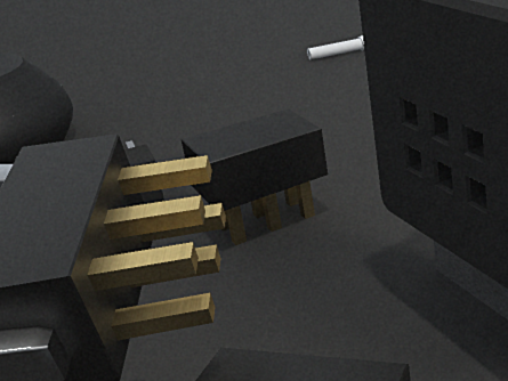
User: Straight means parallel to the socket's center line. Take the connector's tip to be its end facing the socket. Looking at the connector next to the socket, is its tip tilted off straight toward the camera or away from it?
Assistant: Its tip is tilted off toward the camera.
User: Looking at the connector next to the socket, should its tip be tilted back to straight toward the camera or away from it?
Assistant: Its tip should be tilted back away from the camera.
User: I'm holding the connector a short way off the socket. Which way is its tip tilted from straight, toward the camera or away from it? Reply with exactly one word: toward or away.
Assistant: toward
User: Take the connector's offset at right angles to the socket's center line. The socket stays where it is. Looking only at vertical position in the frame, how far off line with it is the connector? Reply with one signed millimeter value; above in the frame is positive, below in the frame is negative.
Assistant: +0.9 mm
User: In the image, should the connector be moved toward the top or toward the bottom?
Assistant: Bottom
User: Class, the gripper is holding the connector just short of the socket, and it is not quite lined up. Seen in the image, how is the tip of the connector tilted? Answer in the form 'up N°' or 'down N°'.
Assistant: down 12°
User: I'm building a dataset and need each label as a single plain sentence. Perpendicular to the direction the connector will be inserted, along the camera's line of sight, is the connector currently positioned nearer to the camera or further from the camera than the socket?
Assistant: It is positioned nearer to the camera.
